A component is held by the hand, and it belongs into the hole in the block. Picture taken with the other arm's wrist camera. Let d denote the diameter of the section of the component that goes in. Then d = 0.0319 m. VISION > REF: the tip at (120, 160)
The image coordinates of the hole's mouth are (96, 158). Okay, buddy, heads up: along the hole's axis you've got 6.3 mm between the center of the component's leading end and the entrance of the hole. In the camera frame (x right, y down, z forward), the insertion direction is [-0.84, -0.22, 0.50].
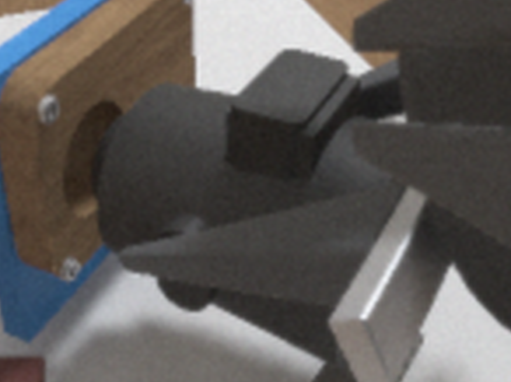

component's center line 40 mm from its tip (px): (254, 206)
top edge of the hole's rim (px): (113, 100)
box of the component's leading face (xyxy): [90, 112, 147, 207]
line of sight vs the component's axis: 60.4°
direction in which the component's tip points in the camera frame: [-0.80, -0.25, 0.54]
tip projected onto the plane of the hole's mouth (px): (100, 154)
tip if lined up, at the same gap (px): (116, 164)
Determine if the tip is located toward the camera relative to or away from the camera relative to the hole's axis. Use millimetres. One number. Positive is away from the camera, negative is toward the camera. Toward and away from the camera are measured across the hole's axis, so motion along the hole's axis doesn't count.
1.6
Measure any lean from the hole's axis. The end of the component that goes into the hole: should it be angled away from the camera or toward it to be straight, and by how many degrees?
Toward the camera, 3.1°
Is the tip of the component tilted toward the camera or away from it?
away
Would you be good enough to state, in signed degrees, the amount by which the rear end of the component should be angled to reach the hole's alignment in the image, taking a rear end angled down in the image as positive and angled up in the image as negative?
-2.6°
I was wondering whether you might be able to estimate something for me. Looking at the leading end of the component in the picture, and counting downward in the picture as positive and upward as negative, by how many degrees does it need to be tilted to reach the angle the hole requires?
+2.6°
